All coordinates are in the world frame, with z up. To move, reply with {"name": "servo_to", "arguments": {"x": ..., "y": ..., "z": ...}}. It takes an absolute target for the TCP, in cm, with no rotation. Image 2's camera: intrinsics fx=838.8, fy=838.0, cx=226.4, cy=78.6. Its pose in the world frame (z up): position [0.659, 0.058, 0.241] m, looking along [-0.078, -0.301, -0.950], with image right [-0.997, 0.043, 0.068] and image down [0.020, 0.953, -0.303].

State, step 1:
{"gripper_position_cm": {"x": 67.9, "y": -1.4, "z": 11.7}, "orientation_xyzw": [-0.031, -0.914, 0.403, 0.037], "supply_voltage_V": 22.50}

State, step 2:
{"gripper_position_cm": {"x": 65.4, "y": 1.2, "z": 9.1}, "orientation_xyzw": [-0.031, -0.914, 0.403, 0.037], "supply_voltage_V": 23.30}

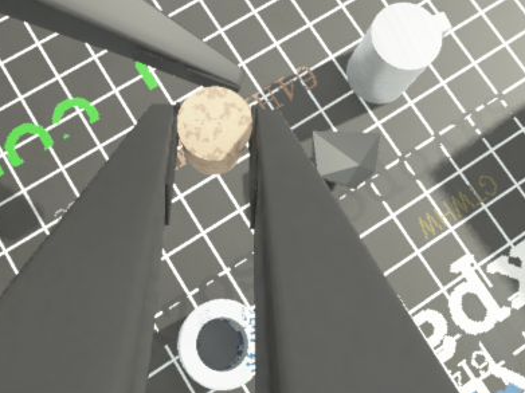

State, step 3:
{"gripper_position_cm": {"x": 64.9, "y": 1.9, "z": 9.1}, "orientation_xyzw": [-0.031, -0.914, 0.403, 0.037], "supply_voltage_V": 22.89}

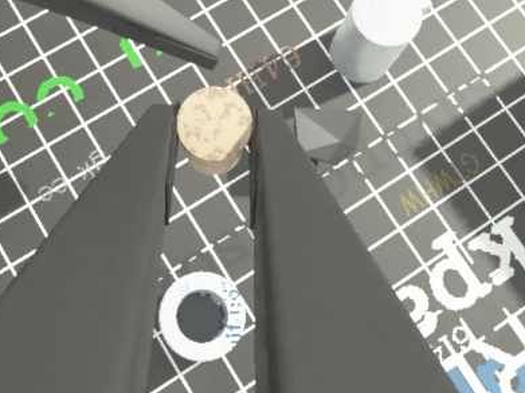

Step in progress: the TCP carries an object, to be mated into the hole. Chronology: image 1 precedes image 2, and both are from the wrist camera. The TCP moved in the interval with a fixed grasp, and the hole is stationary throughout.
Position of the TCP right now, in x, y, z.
{"x": 64.9, "y": 1.9, "z": 9.1}

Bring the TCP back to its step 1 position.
{"name": "servo_to", "arguments": {"x": 67.9, "y": -1.4, "z": 11.7}}

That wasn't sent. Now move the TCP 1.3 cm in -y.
{"name": "servo_to", "arguments": {"x": 64.9, "y": 0.6, "z": 9.1}}
